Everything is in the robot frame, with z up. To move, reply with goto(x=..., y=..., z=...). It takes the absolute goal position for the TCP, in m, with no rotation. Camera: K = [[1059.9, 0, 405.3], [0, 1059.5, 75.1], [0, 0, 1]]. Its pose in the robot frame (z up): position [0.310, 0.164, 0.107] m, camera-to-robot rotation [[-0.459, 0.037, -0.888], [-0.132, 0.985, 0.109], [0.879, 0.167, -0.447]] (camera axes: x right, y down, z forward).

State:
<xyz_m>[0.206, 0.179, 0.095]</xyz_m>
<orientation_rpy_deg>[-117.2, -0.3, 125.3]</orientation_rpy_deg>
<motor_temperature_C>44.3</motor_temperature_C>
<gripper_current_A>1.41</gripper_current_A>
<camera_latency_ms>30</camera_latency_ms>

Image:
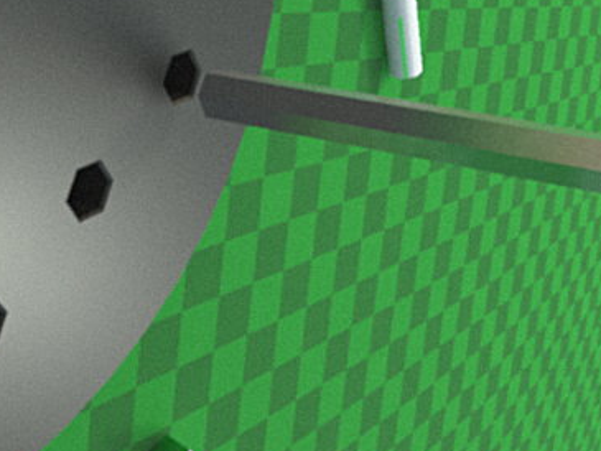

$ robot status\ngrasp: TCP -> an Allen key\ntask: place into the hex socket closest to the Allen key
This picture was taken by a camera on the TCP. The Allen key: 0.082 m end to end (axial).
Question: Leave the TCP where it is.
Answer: goto(x=0.206, y=0.179, z=0.095)

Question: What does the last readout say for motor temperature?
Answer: 44.3 C
